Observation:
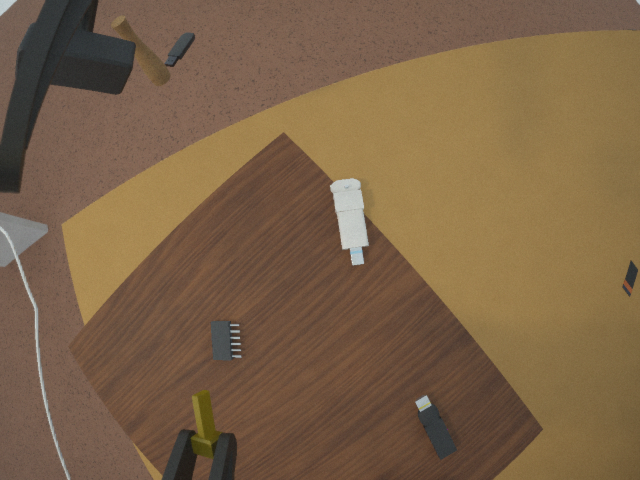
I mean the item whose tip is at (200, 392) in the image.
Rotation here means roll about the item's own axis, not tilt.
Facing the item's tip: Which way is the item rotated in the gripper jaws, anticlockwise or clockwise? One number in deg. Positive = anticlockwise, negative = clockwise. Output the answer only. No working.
-18
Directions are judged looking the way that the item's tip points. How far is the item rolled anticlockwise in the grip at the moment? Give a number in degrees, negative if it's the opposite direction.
18
